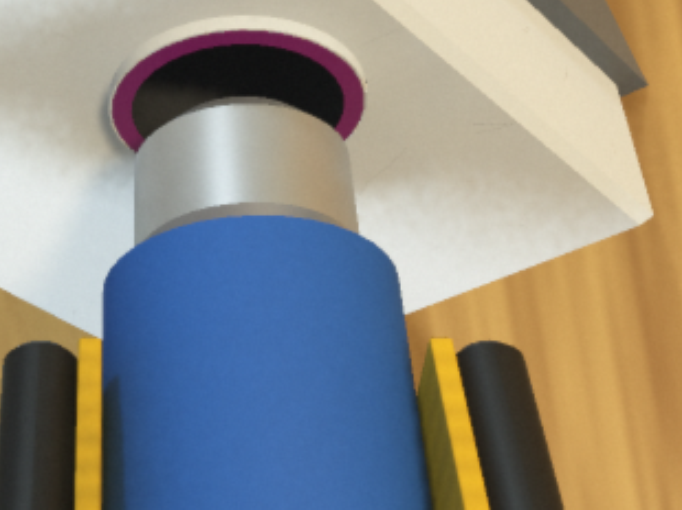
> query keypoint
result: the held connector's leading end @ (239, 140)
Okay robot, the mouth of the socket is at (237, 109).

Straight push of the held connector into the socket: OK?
Yes. It's lined up and straight, so guide it straight in.
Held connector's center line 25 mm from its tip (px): (259, 432)
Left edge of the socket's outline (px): (132, 116)
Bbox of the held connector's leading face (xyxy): [165, 96, 313, 180]
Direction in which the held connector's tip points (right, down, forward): [0.00, -0.76, 0.65]
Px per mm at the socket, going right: 11.9
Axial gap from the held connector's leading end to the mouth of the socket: 3 mm
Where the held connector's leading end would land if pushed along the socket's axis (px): (237, 109)
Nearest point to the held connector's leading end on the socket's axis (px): (239, 140)
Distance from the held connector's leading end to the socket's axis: 0 mm
